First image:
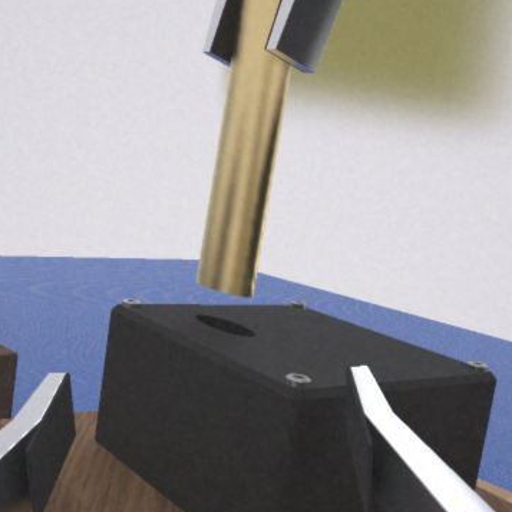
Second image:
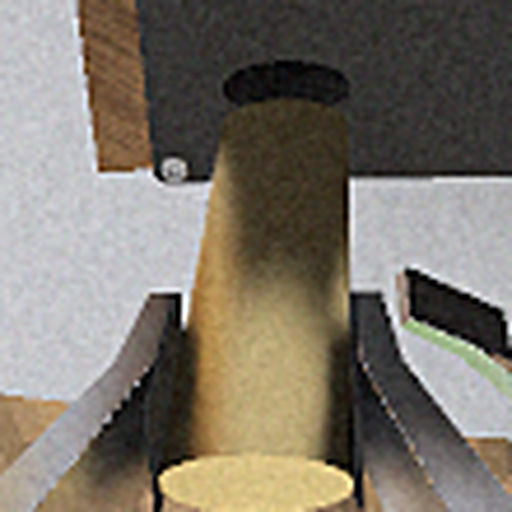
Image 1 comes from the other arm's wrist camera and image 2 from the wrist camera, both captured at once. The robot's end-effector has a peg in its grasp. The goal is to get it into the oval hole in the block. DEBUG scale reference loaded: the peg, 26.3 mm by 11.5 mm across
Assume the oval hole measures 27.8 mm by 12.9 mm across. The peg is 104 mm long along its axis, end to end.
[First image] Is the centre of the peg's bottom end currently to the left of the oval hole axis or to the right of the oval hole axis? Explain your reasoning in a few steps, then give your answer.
Tip at x=223, y=288, oval hole at x=224, y=325
Gap along the axis ≈ 11.8 mm
Pushed straight in, it lands at x=218, y=325
Its miss has a component of 6.1 px to the left
Scale that way ≈ 3.15 px/mm
Offset = 6.1 / 3.15 = 1.9 mm
=> left

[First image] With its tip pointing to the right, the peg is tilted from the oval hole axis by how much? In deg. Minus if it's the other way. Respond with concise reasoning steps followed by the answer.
Tip at x=223, y=288
50 mm back along its center line: x=249, y=129
If it were straight, that would be at x=247, y=129
The difference has a component of 2.6 px to the right
At about 3.26 px/mm, that's 2.6 / 3.26 = 0.8 mm
Its rear end leans asin(0.8 / 50) = 1° that way, so its tip points to the left
=> -1

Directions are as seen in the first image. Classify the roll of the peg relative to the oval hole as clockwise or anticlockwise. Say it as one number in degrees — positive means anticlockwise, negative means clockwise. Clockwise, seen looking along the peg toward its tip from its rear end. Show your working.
Across its tip, its midline runs from x=209, y=288 to x=237, y=289
Matched to the oval hole, that would run from x=209, y=288 to x=237, y=289
So it's rolled about 0°
=> 0

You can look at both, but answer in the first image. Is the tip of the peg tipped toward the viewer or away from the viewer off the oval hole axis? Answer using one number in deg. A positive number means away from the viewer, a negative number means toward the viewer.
-2

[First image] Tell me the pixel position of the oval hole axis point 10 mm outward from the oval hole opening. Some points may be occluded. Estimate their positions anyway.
x=229, y=294

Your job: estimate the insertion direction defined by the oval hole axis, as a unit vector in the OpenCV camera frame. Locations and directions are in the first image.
[-0.15, 0.98, 0.13]

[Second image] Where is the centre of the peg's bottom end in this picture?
x=285, y=124

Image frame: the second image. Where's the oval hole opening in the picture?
x=286, y=87

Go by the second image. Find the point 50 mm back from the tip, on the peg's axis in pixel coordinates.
x=273, y=259

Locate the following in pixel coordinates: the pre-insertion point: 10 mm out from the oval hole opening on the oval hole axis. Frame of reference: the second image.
x=285, y=109

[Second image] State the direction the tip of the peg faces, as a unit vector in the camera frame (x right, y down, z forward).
[0.01, -0.47, 0.88]

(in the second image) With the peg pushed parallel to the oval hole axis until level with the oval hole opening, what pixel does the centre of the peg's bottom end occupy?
x=286, y=97
